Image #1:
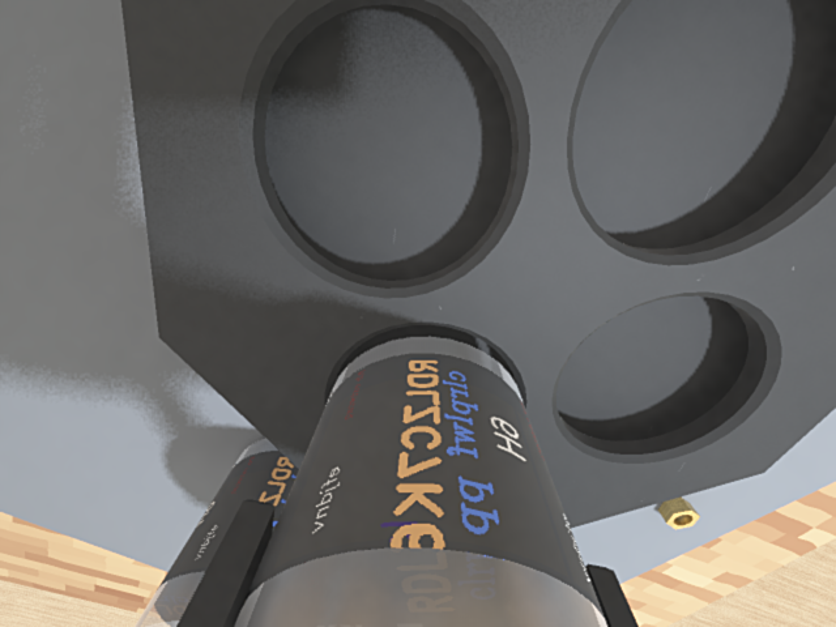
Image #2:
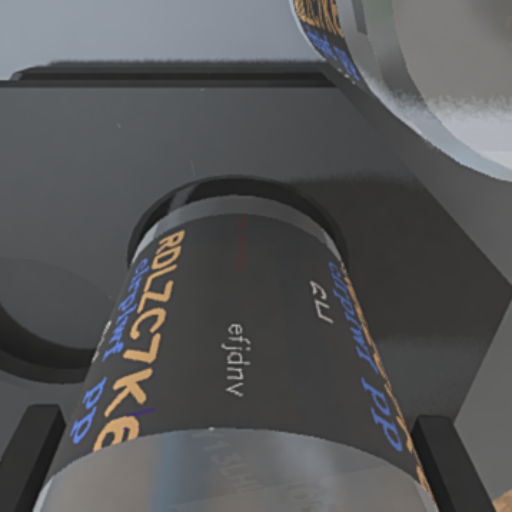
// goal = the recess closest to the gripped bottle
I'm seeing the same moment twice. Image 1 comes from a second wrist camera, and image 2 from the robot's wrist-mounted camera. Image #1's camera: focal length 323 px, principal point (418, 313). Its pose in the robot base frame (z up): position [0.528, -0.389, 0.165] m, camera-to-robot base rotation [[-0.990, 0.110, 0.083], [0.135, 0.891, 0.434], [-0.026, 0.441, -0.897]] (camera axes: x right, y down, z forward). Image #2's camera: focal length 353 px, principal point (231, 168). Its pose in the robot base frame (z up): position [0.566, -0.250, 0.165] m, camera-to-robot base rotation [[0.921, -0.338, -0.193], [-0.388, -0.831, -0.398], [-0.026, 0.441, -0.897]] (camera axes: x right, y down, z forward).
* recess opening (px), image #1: (424, 410)
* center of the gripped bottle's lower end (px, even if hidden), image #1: (425, 414)
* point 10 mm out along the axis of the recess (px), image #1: (424, 435)
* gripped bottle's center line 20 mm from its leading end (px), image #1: (424, 471)
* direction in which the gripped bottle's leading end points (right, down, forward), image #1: [0.03, -0.44, 0.90]
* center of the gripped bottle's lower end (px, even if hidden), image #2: (236, 280)
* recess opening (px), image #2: (237, 272)
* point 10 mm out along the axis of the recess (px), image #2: (236, 299)
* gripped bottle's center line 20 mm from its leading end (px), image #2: (236, 342)
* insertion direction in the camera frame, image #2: [0.03, -0.44, 0.90]
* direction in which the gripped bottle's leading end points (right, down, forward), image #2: [0.02, -0.44, 0.90]
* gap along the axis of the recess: 2.6 mm
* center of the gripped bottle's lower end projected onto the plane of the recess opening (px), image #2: (237, 274)
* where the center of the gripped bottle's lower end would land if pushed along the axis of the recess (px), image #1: (425, 408)

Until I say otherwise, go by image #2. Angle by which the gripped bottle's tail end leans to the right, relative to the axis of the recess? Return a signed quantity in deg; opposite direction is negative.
0.4
